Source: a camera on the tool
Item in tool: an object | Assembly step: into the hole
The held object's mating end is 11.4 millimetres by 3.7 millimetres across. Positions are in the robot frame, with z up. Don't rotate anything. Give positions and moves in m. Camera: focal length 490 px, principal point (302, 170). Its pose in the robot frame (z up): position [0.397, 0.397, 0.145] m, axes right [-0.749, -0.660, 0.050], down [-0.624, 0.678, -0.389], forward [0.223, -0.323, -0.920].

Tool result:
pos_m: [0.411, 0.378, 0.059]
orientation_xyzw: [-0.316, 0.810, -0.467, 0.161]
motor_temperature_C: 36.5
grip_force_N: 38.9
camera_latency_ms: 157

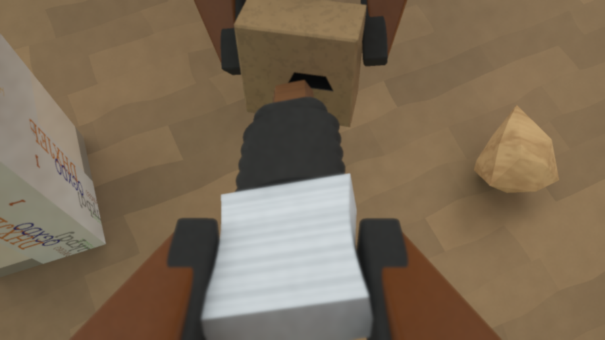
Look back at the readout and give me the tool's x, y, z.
[0.411, 0.378, 0.059]

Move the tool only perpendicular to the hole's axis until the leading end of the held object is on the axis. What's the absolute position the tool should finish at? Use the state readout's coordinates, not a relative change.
[0.407, 0.376, 0.059]

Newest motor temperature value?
36.5 C
